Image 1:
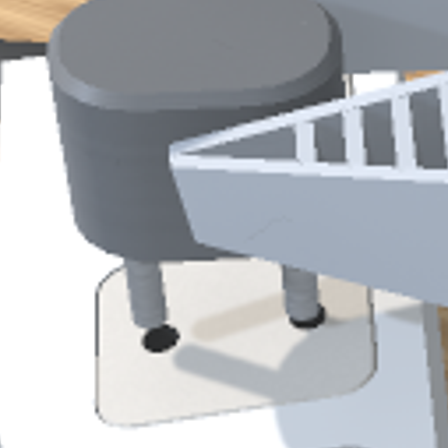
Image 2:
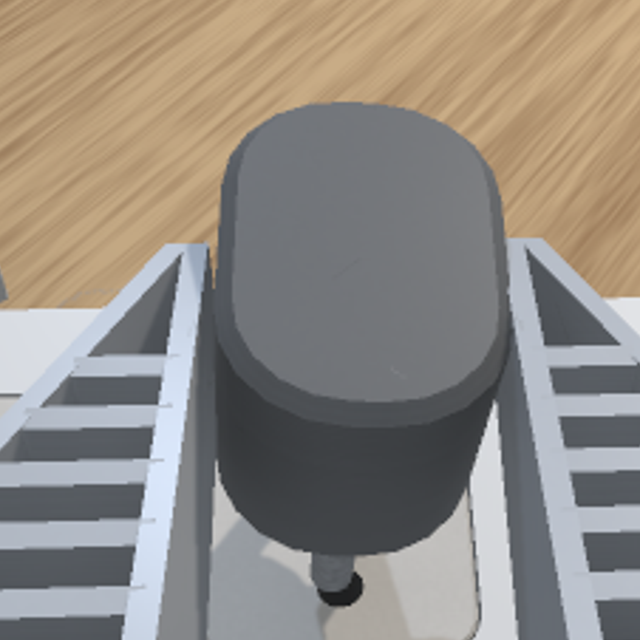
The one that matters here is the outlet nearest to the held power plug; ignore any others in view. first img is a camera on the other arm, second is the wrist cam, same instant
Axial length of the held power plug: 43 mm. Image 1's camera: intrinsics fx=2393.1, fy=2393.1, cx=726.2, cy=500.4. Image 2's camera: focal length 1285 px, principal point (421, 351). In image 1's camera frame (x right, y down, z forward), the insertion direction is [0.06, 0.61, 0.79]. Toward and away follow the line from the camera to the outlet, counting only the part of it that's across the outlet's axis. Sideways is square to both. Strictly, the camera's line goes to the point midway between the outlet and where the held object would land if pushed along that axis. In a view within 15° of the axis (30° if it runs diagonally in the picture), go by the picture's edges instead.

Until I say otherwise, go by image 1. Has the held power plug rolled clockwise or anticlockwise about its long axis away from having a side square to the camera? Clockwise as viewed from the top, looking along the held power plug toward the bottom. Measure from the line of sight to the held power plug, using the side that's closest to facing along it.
Clockwise
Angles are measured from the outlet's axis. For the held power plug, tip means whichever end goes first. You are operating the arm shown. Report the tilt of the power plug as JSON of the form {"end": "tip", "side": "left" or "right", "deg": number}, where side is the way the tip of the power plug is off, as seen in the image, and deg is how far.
{"end": "tip", "side": "left", "deg": 9}
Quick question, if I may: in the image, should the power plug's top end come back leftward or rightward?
It should come back 9° leftward.
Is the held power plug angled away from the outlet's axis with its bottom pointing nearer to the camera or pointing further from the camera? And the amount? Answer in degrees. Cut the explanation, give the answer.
Nearer, 4 deg
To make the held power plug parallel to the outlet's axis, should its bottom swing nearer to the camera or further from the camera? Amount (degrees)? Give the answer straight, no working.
Further, 4 deg
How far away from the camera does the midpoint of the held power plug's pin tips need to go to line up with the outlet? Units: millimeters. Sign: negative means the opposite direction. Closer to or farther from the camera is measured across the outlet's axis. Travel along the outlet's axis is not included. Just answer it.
0.8
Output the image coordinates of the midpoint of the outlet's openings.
(234, 327)
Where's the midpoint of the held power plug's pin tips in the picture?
(227, 316)
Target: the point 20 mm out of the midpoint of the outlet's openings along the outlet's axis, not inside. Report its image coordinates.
(198, 218)
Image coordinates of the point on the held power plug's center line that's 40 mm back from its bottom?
(196, 55)
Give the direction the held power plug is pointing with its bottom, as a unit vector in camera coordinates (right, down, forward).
[-0.06, 0.70, 0.72]
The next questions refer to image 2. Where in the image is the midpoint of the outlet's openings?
(339, 511)
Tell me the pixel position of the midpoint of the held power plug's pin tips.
(330, 492)
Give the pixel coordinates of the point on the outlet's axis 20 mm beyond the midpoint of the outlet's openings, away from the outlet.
(334, 392)
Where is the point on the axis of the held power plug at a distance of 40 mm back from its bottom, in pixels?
(363, 259)
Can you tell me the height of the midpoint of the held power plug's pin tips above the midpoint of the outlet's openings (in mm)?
3.2 mm
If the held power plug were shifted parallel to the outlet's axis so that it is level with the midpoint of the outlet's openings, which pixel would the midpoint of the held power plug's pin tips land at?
(331, 509)
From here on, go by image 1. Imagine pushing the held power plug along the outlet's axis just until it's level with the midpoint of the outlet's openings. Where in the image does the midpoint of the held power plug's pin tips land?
(232, 332)
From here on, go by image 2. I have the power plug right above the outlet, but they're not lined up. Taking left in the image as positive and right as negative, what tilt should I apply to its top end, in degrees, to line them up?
5°
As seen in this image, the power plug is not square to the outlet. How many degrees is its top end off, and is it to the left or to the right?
5 degrees, to the right
